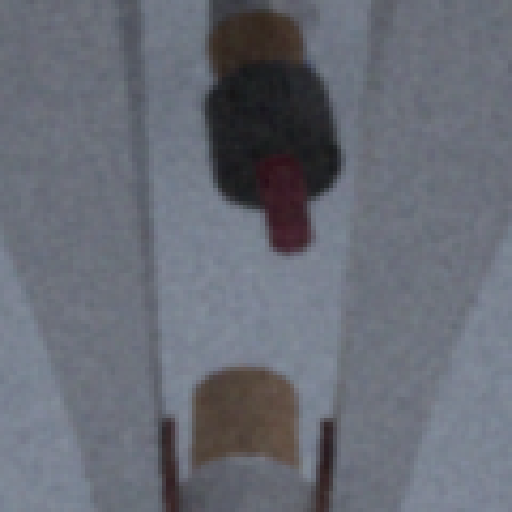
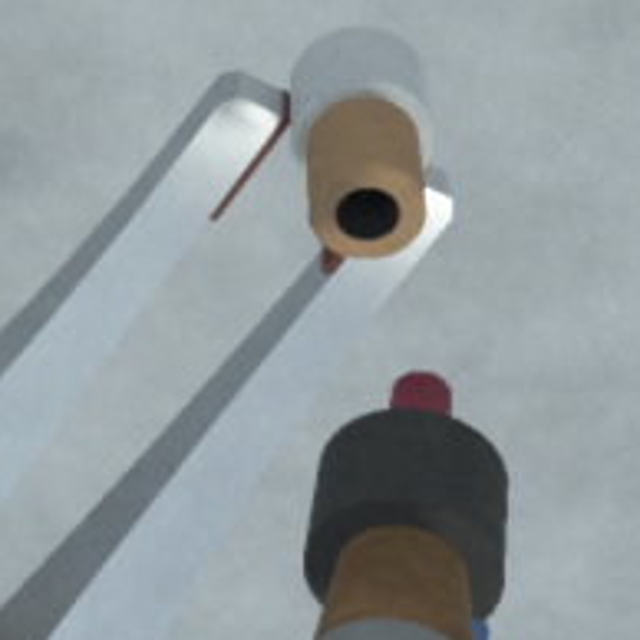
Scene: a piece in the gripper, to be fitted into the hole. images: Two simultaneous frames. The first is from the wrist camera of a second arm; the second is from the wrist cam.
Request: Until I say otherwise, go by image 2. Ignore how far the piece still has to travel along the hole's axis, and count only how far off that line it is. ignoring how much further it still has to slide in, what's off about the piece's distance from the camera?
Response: it's too far
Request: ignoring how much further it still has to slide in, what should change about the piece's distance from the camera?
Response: make it closer
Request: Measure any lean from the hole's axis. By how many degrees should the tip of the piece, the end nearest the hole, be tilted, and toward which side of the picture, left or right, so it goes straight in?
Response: 8° to the left
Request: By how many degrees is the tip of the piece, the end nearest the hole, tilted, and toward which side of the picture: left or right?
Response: 8° to the right
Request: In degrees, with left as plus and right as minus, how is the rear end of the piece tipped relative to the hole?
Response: +8°
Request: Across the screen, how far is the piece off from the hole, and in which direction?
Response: 3.4 mm to the right
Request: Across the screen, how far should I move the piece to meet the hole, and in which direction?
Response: 3.4 mm to the left
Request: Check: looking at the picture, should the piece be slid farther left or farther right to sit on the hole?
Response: Farther left
